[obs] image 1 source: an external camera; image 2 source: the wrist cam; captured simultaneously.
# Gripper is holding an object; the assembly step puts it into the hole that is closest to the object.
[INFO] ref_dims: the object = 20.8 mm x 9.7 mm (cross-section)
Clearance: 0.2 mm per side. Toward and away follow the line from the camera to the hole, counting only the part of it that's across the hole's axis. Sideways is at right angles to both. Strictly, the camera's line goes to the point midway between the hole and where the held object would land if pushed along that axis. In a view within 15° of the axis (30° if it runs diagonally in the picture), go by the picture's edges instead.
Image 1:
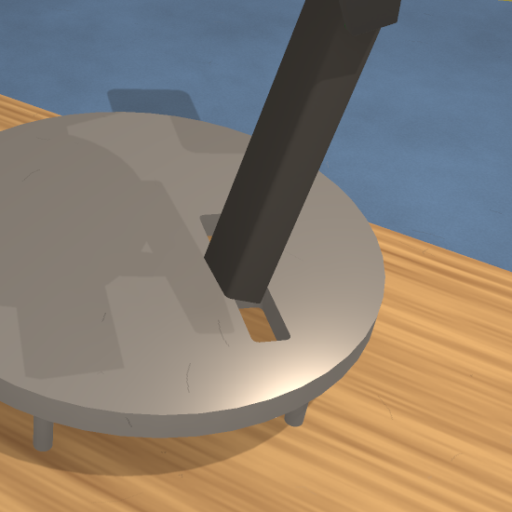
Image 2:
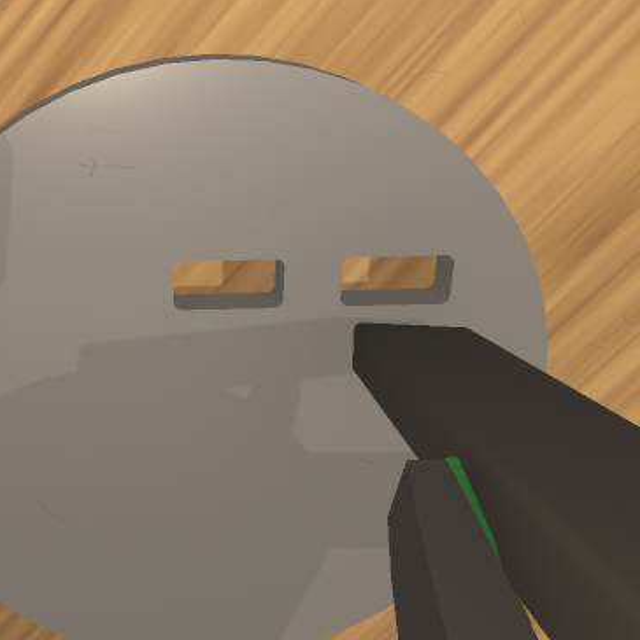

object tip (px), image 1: (231, 279)
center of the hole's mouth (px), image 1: (259, 312)
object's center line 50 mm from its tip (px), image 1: (309, 90)
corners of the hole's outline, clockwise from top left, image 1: (229, 287), (266, 284), (292, 339), (253, 342)
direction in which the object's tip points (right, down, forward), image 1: [-0.27, 0.84, 0.46]
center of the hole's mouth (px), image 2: (396, 280)
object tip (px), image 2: (411, 350)
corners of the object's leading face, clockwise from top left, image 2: (354, 322), (473, 327), (470, 380), (352, 373)
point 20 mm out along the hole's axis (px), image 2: (437, 324)
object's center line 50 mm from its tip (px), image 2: (499, 426)
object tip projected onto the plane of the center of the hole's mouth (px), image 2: (390, 324)
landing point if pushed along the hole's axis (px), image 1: (225, 314)
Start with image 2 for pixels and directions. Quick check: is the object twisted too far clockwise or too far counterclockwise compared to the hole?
clockwise
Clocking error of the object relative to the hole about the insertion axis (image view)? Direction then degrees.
CW 2 deg
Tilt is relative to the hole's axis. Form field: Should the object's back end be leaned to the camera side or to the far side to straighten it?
The back end should be leaned 18° to the far side.
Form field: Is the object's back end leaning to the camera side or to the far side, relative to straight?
The back end leans 18° to the camera side.
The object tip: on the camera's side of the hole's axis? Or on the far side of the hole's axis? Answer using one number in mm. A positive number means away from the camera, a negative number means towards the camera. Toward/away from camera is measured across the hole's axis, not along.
6.5
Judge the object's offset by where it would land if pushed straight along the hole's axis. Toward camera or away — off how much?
6.5 mm away from the camera.
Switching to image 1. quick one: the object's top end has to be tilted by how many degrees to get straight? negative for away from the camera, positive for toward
+15°
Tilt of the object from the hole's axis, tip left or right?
left
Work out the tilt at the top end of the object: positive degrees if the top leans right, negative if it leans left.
+11°
